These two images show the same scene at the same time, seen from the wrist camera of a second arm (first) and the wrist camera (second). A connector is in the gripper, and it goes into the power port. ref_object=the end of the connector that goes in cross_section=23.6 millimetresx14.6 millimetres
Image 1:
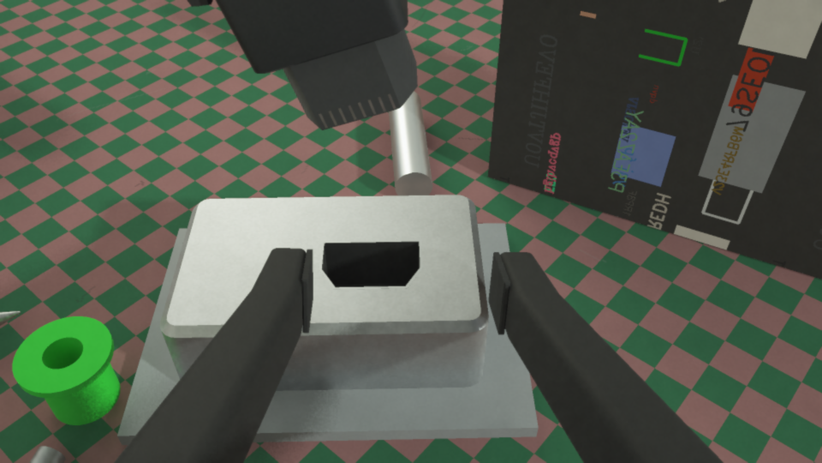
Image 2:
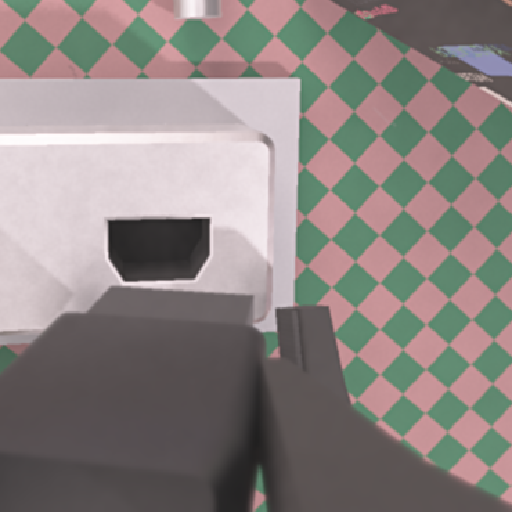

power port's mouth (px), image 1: (371, 263)
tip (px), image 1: (362, 98)
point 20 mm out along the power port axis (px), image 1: (367, 203)
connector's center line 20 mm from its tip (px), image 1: (324, 12)
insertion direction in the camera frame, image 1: [0.00, 0.72, 0.69]
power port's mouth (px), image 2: (159, 250)
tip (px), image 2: (181, 332)
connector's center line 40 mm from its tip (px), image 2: (104, 484)
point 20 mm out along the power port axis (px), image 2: (166, 277)
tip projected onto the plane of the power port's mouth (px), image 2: (160, 249)
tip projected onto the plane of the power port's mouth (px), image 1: (372, 263)
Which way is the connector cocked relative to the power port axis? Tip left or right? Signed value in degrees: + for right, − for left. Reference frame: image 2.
17.1
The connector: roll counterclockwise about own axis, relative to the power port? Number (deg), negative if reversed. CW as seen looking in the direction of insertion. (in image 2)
0.0
